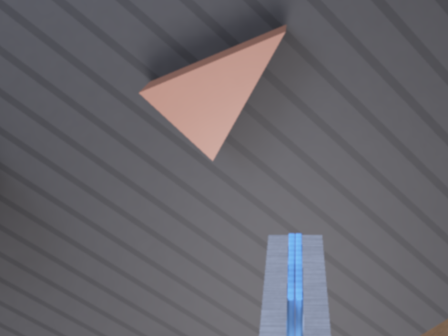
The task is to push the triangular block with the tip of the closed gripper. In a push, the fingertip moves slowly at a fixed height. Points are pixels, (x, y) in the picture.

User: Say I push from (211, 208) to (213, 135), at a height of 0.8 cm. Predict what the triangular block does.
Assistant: It slides along with almost no turn.
